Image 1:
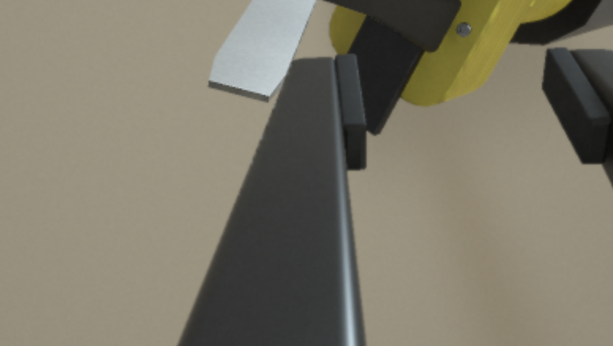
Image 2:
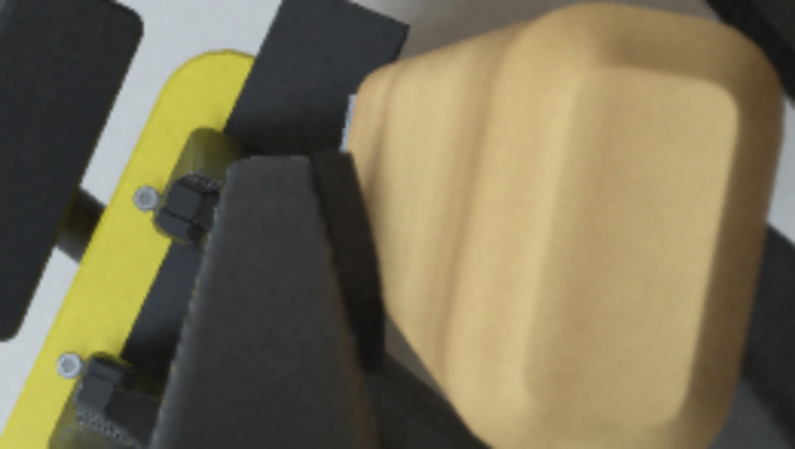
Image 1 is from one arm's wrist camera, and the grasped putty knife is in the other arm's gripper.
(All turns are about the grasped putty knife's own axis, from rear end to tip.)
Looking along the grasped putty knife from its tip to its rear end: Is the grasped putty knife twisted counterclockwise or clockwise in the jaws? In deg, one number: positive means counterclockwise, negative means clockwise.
12
